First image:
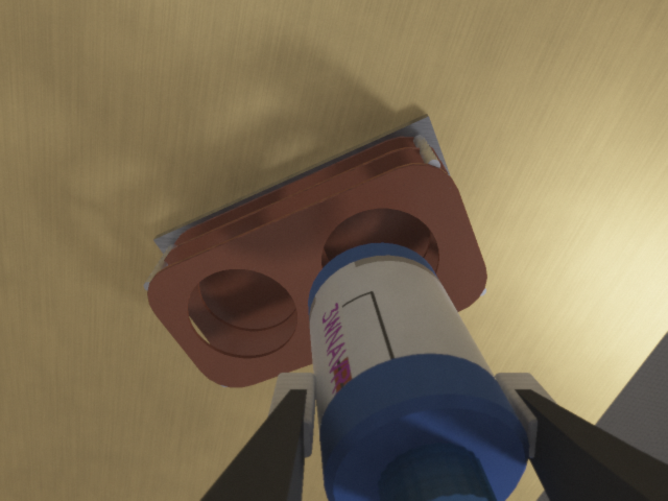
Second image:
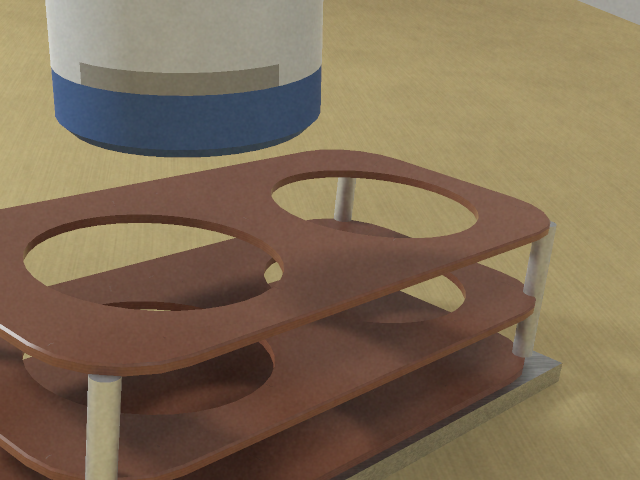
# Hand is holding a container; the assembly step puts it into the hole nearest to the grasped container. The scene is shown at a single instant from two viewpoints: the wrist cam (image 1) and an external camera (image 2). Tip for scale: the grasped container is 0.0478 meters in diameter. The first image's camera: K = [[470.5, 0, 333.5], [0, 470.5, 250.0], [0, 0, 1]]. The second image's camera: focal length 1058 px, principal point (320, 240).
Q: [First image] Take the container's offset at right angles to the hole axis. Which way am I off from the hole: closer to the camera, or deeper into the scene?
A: Closer to the camera.
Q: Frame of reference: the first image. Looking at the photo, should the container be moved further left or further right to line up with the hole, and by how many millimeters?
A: Further right, 4.6 mm
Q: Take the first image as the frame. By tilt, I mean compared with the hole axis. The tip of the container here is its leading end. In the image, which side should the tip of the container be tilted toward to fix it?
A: Right
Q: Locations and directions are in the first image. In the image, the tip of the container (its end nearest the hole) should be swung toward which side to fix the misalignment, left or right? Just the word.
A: right
